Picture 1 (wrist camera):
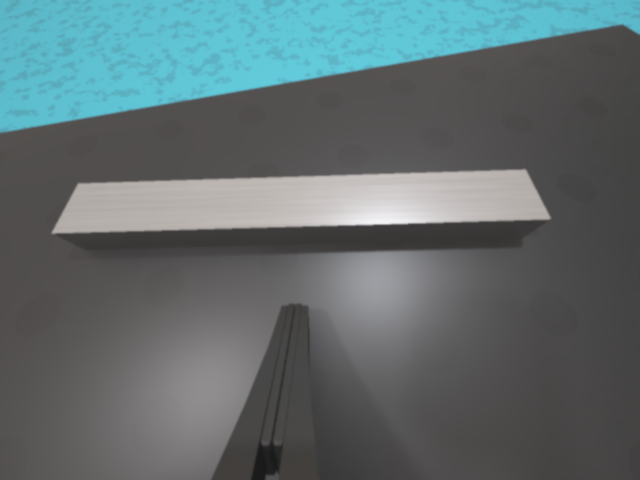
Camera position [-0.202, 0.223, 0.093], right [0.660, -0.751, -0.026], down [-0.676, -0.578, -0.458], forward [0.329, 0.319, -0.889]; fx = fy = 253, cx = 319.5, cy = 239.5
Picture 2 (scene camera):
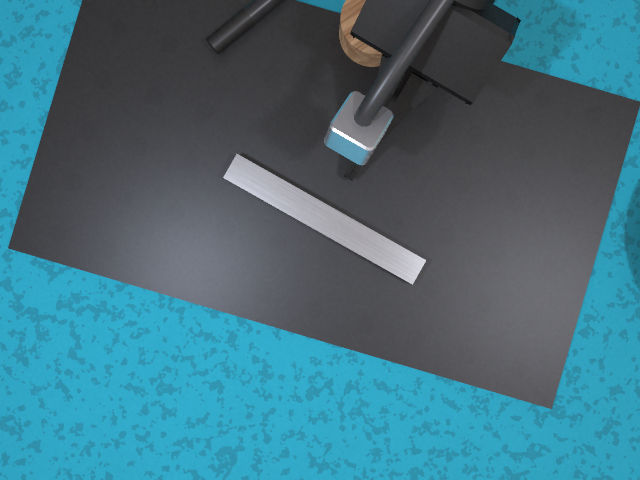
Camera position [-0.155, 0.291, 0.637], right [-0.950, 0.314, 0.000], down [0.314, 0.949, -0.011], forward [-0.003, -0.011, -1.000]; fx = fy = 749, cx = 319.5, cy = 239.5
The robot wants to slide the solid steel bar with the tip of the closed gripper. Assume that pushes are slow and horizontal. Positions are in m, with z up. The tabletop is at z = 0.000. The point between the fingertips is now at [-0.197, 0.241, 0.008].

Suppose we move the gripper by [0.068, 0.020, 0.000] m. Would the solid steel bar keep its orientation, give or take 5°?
No.
